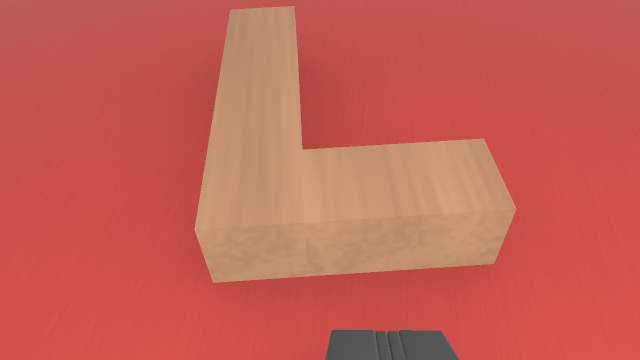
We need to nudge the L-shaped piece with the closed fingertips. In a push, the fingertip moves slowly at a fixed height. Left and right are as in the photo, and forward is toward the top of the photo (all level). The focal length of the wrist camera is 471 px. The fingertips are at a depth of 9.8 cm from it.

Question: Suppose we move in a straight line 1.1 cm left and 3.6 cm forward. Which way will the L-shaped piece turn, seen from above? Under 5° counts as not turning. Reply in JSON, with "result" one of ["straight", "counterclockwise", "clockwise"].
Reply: {"result": "straight"}
